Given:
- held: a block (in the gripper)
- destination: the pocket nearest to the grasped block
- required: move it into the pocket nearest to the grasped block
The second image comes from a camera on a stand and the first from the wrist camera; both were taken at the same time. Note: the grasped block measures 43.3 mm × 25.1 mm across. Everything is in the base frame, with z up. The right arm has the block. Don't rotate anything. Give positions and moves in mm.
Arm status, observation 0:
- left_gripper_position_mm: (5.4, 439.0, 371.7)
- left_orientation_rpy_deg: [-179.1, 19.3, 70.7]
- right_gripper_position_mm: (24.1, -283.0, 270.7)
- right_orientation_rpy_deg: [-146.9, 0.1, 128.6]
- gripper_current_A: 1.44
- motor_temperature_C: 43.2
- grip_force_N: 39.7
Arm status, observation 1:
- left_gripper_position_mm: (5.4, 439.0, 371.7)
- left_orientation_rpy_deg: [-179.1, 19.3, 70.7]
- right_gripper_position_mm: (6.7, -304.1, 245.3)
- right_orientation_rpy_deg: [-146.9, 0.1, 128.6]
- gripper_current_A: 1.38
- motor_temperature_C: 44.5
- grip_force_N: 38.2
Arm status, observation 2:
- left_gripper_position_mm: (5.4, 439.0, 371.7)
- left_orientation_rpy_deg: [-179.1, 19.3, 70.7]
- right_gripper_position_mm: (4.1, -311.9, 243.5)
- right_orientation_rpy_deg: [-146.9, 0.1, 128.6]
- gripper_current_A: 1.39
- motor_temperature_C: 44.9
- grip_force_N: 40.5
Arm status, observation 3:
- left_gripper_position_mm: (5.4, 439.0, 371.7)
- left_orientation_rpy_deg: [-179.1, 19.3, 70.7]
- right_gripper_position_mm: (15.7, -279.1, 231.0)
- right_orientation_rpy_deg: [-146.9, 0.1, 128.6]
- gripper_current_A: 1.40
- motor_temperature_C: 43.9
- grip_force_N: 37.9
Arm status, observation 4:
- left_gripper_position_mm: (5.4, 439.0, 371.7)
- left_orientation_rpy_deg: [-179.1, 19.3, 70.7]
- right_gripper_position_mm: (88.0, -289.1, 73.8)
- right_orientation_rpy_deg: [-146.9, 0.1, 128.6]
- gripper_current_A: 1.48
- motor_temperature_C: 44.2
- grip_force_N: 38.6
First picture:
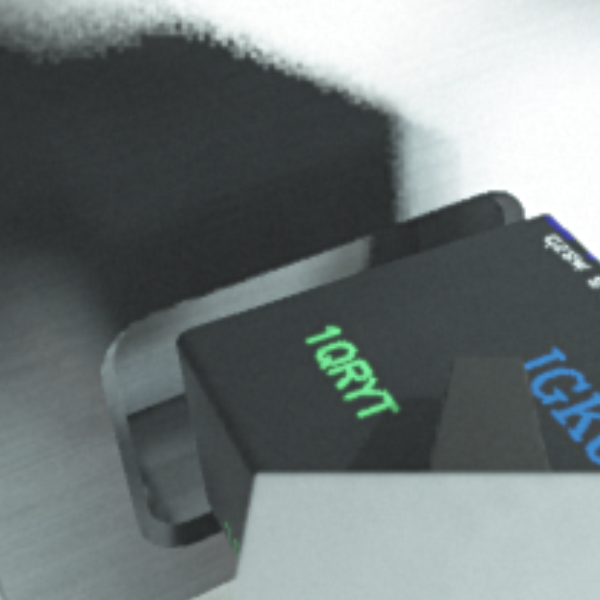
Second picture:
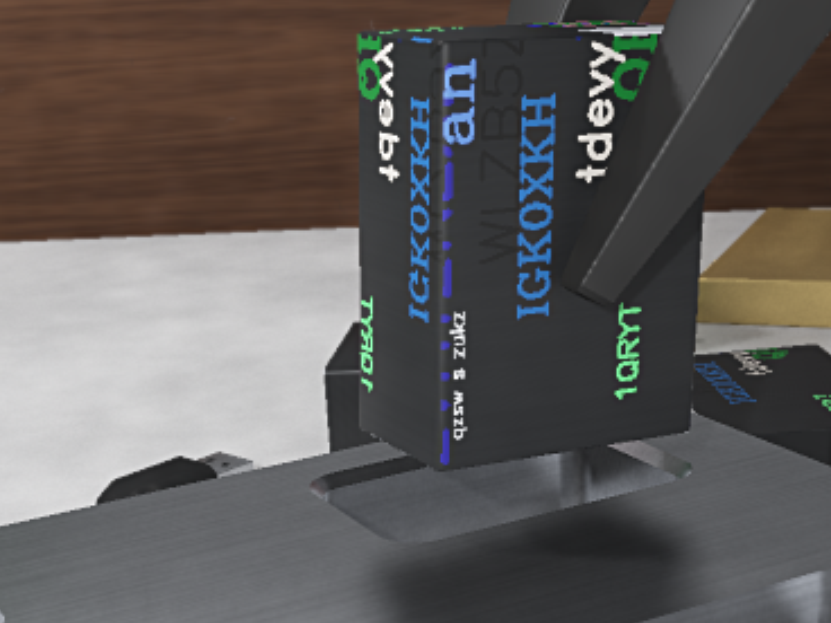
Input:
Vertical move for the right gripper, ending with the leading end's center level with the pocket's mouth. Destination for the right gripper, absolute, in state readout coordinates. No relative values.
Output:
(88.0, -289.1, 63.7)
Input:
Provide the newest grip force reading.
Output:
38.6 N
